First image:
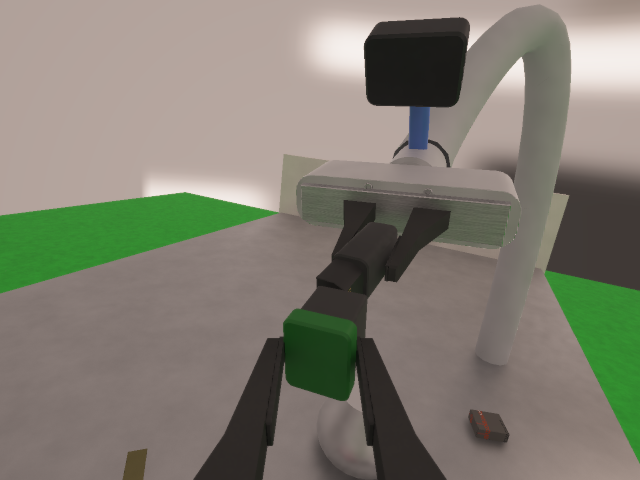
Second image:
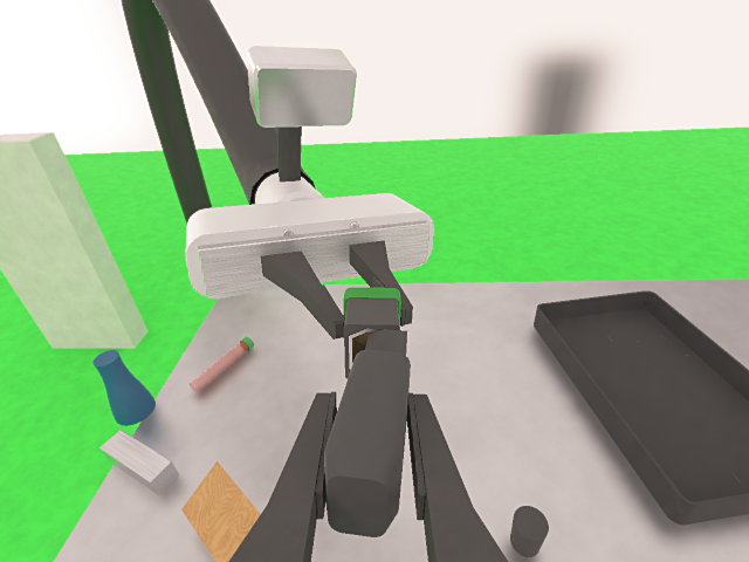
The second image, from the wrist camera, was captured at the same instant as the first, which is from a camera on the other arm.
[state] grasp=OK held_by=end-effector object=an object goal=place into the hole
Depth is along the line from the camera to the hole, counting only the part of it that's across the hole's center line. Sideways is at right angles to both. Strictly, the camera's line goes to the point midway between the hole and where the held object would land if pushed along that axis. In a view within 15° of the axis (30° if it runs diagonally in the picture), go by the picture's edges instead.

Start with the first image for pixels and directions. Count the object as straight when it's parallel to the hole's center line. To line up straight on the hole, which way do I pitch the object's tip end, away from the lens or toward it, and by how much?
Toward the lens, 6.9°
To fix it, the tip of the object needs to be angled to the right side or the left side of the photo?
It needs to be angled to the right side.
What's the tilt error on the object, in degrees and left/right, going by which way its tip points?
5.0° left
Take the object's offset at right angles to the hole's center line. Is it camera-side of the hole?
Yes.
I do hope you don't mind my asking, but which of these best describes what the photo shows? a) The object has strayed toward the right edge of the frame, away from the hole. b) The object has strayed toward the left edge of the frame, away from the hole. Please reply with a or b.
b
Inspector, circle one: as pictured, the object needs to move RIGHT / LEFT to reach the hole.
Right
